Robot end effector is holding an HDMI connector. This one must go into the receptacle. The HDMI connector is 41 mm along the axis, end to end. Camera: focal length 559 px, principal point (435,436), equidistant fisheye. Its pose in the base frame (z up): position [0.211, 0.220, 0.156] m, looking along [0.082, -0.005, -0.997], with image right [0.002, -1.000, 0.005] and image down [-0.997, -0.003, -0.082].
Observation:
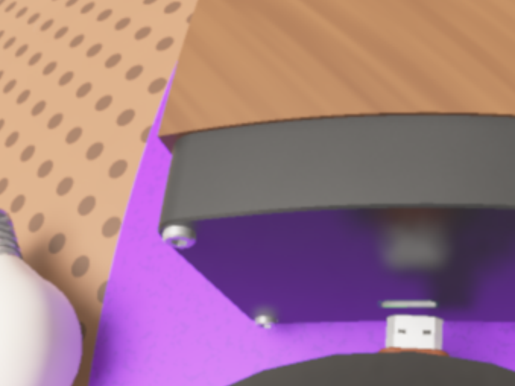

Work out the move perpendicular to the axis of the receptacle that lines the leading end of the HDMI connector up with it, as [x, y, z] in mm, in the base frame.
[0.0, 2.3, -9.6]

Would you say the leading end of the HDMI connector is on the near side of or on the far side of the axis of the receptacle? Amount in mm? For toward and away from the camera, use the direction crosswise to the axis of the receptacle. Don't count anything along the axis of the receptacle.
Near side, 9.6 mm

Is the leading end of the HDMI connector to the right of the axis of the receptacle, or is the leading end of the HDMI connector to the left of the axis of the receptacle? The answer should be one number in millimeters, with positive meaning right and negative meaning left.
+1.9

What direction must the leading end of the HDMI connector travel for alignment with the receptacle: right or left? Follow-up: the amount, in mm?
Left, 1.9 mm

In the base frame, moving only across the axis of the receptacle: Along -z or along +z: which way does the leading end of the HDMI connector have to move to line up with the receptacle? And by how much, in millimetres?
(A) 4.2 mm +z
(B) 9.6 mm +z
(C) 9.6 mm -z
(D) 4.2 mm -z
C

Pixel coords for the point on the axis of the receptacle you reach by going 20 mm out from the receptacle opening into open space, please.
(407,374)

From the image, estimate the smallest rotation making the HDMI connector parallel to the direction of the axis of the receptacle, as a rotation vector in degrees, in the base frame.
[0, -1, 2]

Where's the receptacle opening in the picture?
(408,303)

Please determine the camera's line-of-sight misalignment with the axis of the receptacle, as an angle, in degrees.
72°

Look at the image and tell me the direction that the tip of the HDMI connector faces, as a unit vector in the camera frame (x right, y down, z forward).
[0.04, -0.99, 0.11]

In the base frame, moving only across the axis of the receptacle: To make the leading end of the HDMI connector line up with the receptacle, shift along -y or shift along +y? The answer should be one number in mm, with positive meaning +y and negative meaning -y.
+2.3

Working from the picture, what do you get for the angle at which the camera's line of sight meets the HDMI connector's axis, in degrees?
72°

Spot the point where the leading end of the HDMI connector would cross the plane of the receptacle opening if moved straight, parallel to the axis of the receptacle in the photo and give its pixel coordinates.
(415,291)

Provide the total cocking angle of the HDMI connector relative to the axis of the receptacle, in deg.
2°
